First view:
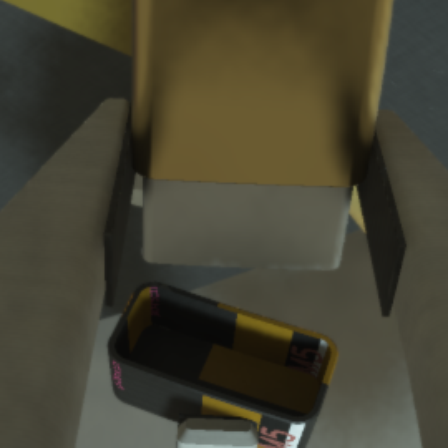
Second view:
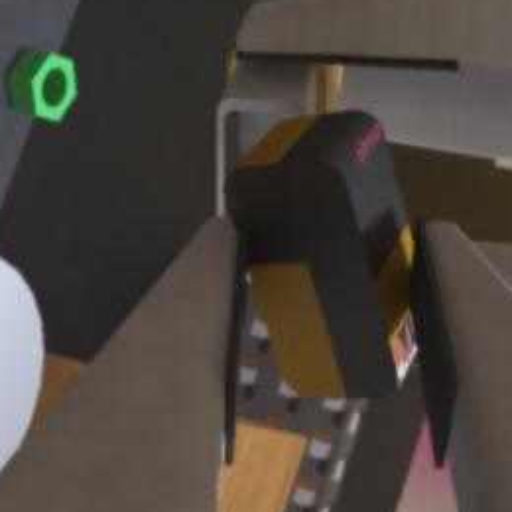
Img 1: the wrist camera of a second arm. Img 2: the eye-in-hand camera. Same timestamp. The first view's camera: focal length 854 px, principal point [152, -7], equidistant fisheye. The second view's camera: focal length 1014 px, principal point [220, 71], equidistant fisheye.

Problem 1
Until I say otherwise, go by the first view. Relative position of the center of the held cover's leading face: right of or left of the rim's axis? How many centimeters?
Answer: 0.11 cm left
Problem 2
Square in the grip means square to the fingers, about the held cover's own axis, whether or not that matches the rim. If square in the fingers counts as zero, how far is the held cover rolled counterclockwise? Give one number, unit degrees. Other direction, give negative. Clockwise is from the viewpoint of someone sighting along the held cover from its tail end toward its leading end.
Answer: 18
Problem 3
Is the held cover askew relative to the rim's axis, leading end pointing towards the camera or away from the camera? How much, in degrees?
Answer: 15° towards
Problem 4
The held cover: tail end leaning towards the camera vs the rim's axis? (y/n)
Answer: No
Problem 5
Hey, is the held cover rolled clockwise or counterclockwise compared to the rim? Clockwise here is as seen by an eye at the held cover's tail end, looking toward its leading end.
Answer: Counterclockwise
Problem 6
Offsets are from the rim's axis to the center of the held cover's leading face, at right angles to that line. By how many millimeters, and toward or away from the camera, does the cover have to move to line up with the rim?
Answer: 13.2 mm away from the camera.
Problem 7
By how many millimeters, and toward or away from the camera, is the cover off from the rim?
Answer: 13.2 mm toward the camera.
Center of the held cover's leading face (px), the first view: [223, 350]
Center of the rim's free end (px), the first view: [241, 240]
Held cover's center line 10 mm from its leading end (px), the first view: [220, 378]
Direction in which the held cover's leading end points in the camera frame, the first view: [-0.01, -0.77, -0.63]
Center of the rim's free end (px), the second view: [260, 196]
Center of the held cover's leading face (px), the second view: [352, 229]
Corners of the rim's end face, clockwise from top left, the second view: [217, 97], [308, 103], [300, 286], [218, 279]
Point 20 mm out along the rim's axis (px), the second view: [239, 273]
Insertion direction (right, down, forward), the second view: [0.16, -0.37, 0.92]
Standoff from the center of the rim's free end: 1.03 cm
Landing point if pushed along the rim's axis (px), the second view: [356, 190]
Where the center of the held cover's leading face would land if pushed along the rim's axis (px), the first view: [228, 300]
